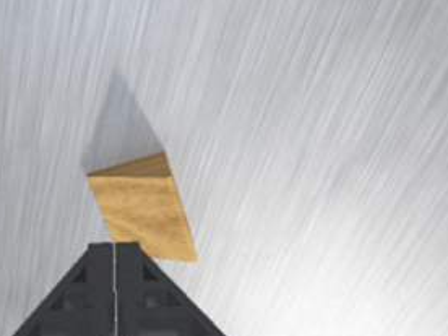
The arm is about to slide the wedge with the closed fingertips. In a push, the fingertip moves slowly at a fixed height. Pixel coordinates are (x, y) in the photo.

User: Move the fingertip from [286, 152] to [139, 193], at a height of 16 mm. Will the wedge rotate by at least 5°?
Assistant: Yes.
